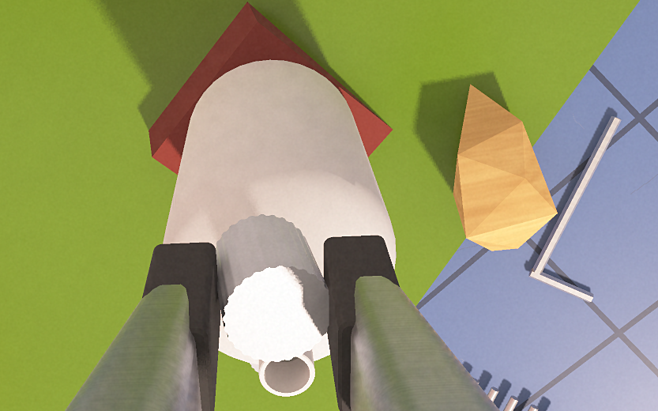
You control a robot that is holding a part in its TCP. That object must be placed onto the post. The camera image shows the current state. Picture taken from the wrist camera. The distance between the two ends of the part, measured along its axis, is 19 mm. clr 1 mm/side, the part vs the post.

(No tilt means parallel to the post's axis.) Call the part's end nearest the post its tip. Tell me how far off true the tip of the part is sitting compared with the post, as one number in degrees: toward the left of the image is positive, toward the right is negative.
7.9°

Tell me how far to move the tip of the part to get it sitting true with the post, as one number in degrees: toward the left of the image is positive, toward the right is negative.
-7.9°

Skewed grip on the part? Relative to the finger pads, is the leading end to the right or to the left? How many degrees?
Left, 7.9°

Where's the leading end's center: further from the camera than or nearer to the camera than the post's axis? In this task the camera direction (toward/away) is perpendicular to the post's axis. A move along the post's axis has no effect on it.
Nearer

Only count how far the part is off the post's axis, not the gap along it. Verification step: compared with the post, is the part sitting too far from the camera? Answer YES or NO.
NO

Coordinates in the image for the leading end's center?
[261, 259]

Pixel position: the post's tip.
[287, 374]

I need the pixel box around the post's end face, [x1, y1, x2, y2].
[258, 351, 315, 397]

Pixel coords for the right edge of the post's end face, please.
[315, 373]

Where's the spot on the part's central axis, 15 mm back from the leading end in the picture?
[274, 302]

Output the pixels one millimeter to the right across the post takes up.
4.8

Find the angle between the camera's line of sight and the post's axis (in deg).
36.8°

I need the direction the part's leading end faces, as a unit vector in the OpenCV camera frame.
[-0.18, -0.42, 0.89]

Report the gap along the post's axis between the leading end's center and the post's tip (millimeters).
11.8 mm

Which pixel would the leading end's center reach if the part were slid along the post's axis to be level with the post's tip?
[260, 229]

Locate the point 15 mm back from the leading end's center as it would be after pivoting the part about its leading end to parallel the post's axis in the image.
[262, 304]
